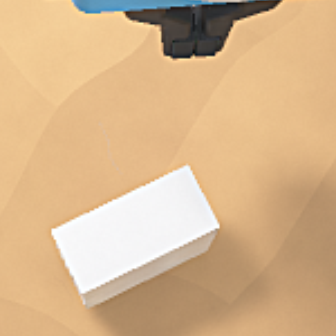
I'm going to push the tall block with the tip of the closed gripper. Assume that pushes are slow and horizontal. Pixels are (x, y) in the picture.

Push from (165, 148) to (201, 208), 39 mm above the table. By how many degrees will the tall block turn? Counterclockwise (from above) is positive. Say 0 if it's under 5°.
-28
